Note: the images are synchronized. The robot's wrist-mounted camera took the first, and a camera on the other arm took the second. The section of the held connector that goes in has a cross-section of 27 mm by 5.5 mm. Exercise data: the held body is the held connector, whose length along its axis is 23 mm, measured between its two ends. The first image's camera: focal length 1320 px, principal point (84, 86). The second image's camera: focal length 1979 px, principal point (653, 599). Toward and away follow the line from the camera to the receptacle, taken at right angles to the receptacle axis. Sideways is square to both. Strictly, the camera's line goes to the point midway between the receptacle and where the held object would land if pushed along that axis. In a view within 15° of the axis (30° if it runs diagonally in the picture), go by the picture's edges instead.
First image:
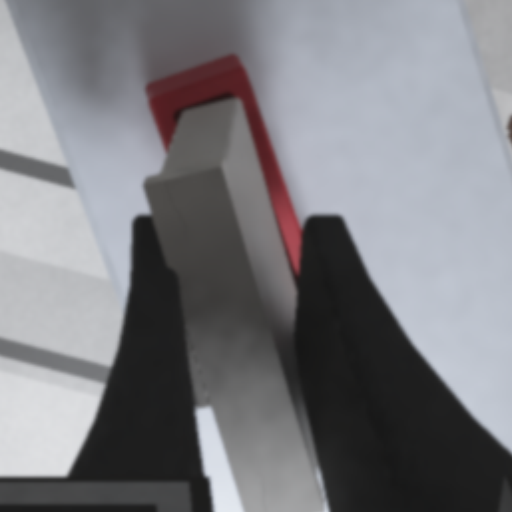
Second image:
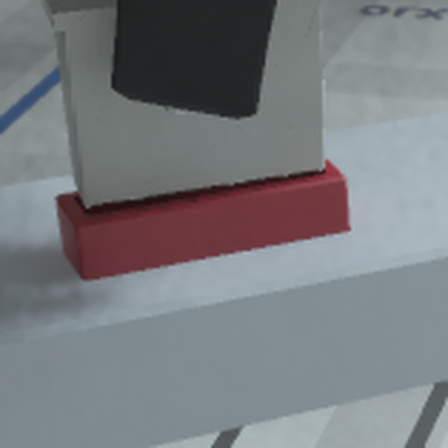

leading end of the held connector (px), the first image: (251, 242)
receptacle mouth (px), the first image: (250, 237)
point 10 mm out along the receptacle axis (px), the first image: (264, 275)
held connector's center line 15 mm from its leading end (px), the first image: (241, 309)
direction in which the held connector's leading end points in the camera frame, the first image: [0.17, -0.25, 0.95]
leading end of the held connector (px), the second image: (201, 175)
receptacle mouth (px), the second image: (202, 185)
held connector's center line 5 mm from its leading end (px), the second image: (198, 136)
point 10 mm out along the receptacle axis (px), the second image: (191, 97)
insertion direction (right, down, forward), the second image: [-0.02, 0.83, 0.56]
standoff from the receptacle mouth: 1.1 mm
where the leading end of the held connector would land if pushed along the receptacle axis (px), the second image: (202, 185)
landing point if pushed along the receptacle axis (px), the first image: (249, 238)

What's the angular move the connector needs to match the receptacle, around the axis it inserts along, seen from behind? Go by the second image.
3 degrees counterclockwise

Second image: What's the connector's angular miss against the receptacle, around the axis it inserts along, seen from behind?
3 degrees clockwise

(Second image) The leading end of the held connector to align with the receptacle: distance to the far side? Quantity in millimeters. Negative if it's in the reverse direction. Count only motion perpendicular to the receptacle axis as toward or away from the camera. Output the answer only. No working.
0.1

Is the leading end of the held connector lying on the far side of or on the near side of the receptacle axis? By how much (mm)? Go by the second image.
0.1 mm to the near side

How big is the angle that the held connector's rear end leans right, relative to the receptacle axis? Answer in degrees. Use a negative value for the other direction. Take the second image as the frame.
2

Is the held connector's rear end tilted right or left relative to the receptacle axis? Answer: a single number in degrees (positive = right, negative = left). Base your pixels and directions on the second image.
2

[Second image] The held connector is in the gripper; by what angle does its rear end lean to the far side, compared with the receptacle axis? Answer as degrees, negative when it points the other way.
-10

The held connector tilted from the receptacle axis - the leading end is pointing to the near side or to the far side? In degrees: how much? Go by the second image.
10° to the far side

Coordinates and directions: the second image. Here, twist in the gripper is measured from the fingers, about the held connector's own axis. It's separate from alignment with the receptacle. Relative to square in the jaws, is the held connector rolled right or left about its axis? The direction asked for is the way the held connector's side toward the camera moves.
right
